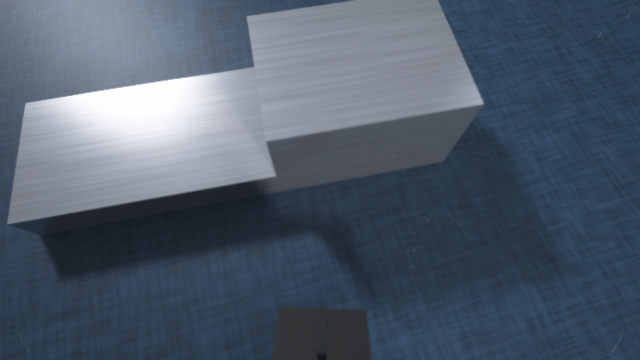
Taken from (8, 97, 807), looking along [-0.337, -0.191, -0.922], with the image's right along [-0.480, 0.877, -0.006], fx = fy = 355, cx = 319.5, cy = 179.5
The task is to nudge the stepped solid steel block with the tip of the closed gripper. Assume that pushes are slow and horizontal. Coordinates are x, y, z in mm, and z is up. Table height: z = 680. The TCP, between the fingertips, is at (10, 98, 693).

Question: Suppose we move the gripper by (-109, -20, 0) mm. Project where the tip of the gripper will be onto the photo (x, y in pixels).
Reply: (407, 53)

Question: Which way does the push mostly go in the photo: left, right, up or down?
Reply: up

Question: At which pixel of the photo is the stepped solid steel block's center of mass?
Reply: (283, 113)

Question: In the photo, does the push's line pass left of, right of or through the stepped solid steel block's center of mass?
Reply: Right of it

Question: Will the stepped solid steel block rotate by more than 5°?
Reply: Yes.
